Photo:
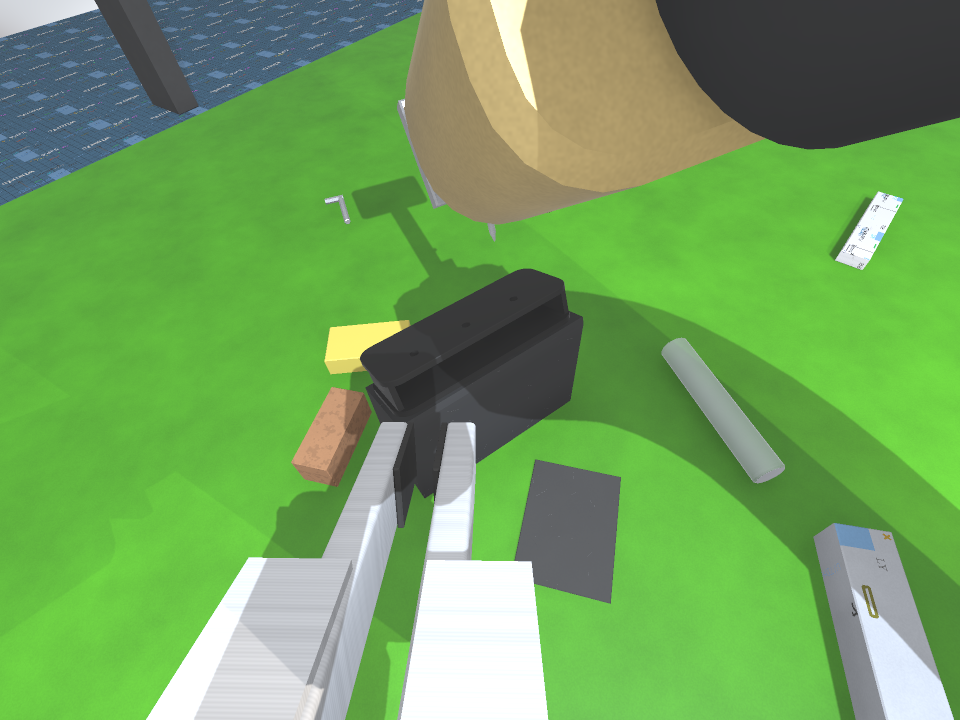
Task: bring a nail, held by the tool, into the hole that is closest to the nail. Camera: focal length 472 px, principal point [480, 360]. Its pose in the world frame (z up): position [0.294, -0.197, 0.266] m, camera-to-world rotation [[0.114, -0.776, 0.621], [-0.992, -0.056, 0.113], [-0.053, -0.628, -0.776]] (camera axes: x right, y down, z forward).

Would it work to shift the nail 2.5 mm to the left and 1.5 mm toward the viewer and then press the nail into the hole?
Not yet. That move goes the wrong way. Tilt the nail's tail end 5.9° toward the viewer, pivoting on its tip. Shift the nail 2.5 mm to the right and 1.5 mm toward the viewer. Then guide it straight in.
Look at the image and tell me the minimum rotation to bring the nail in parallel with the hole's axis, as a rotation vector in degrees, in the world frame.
[0, -6, 1]
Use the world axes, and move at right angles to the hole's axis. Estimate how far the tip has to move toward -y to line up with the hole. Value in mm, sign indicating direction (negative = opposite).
2.7
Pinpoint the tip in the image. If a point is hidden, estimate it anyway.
[494, 241]
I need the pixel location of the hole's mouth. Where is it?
[513, 298]
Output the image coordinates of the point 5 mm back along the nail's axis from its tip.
[492, 231]
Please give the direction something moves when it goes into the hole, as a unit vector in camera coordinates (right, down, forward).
[0.25, 0.80, 0.55]
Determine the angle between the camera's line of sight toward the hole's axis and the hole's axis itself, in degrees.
62.8
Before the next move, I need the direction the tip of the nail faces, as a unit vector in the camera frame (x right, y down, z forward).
[0.23, 0.86, 0.46]
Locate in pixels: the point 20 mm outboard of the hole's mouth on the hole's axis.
[505, 264]
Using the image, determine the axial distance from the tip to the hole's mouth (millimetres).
32.1
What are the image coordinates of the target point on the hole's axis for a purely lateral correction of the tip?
[499, 241]
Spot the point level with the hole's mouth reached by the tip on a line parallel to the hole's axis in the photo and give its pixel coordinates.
[508, 298]
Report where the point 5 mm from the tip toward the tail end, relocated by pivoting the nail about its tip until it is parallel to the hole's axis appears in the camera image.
[492, 231]
